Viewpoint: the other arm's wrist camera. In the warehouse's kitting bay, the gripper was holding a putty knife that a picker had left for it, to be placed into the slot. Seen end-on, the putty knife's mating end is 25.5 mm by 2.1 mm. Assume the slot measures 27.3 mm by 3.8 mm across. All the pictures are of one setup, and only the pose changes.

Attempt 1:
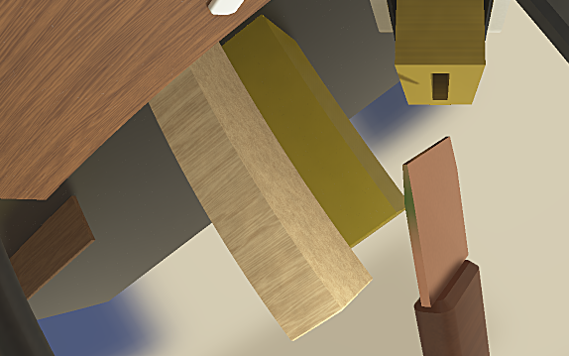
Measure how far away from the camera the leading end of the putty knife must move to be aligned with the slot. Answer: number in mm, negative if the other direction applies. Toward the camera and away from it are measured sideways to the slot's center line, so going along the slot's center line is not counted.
2.4

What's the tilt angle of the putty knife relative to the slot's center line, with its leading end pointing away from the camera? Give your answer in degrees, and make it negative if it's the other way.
-17.6

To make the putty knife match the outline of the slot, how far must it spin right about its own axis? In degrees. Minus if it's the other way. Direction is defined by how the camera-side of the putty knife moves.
21.9

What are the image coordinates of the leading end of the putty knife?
(428, 149)

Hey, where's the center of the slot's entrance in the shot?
(440, 88)

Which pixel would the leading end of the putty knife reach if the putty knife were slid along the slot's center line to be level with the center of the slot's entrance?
(428, 86)

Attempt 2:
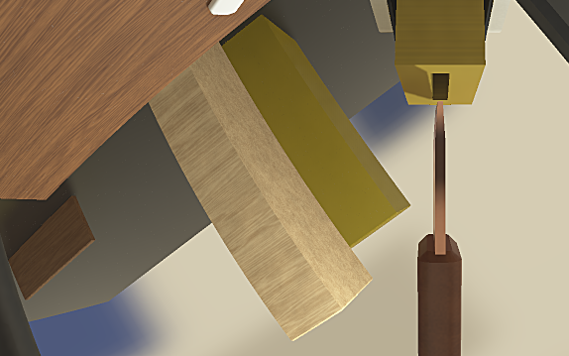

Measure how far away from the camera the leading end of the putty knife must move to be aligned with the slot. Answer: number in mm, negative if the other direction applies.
-3.0

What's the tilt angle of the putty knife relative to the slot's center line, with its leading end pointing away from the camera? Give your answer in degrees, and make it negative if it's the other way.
-5.7

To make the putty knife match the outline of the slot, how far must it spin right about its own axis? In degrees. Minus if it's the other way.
-1.7

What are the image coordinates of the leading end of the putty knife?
(438, 105)

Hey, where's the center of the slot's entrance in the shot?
(440, 88)

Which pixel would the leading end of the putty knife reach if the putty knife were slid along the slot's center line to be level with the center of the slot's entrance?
(438, 91)

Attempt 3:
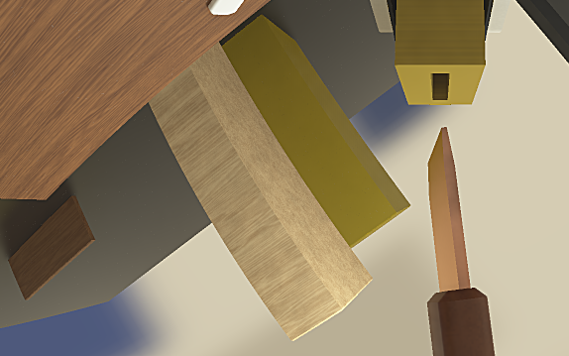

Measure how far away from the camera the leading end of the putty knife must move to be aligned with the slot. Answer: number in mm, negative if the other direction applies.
0.1

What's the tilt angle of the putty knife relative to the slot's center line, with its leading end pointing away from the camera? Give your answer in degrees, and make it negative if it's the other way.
12.3

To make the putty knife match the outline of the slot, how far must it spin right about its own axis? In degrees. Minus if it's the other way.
-8.4

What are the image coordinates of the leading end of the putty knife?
(436, 146)

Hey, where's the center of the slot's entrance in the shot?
(440, 88)

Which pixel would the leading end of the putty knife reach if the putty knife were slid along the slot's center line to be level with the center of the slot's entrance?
(436, 88)

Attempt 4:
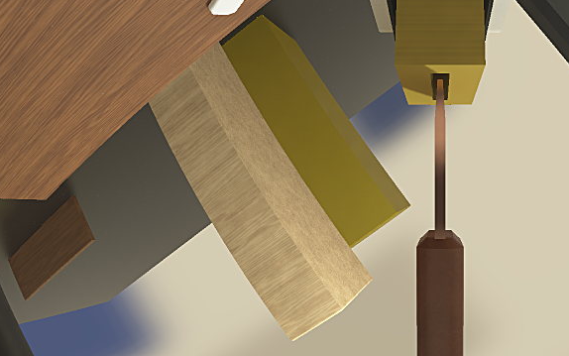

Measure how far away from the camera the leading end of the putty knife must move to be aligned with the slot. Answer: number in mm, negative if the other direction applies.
0.0

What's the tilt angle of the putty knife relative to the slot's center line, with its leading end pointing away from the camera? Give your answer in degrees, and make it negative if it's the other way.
0.0

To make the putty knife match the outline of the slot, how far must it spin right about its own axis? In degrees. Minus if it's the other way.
0.0

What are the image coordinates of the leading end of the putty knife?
(440, 91)

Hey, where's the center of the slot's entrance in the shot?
(440, 88)

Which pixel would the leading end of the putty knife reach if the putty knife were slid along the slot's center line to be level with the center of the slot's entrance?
(440, 88)

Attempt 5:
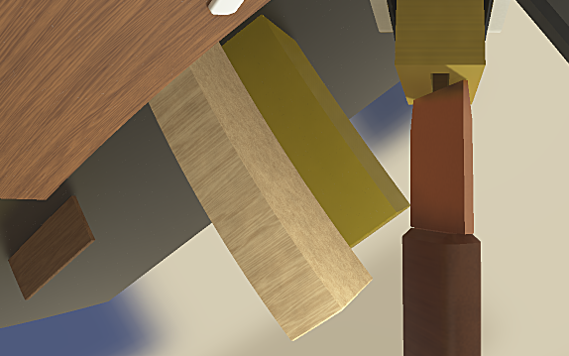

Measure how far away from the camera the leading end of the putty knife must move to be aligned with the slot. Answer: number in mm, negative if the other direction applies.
-1.9

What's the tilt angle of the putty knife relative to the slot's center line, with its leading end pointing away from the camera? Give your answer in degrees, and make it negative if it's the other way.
0.0

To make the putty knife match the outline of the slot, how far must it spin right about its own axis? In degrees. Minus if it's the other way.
-27.9

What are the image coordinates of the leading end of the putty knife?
(438, 91)

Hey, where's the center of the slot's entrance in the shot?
(440, 88)

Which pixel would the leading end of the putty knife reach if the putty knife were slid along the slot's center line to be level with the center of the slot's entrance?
(438, 90)

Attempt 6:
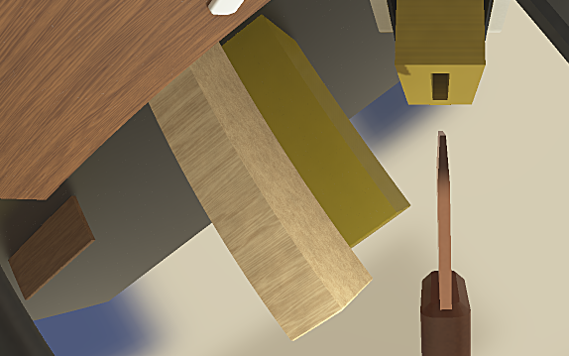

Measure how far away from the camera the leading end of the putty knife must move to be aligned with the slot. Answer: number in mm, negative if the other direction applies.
11.8

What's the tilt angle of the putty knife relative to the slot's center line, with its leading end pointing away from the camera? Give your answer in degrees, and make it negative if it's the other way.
-9.2

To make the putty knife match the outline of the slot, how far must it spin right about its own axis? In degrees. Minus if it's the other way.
-0.9

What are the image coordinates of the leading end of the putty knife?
(441, 132)

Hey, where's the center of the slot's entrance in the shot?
(440, 88)

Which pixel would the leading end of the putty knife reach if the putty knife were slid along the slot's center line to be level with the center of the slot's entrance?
(441, 75)

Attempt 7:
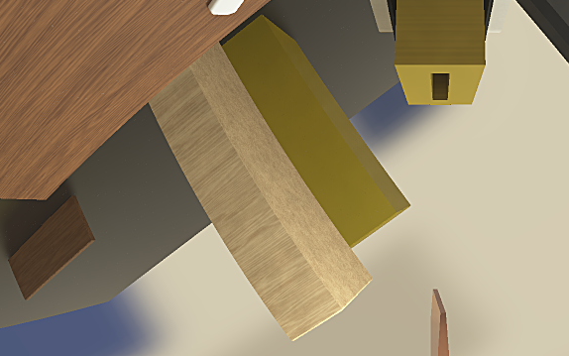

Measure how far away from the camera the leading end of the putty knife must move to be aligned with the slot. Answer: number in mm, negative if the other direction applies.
2.2

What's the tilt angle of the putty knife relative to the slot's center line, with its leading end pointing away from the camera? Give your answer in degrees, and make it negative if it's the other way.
0.2

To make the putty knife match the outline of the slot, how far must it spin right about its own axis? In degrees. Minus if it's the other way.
-4.1

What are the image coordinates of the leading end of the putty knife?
(438, 299)

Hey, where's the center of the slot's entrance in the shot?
(440, 88)

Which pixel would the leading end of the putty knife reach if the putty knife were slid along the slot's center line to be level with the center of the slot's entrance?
(438, 86)

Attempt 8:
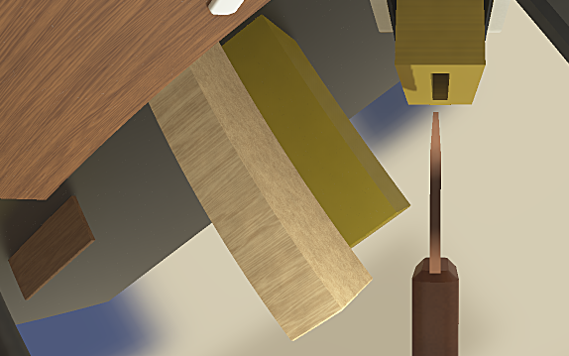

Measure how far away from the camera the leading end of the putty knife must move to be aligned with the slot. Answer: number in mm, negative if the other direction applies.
0.0

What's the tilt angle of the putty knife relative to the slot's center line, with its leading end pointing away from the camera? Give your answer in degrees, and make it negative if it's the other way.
-0.1

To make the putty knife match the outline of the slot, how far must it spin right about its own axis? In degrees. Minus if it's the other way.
0.0

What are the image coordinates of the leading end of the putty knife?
(436, 121)

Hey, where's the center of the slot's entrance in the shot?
(440, 88)

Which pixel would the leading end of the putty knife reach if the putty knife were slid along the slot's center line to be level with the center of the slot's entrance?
(436, 88)
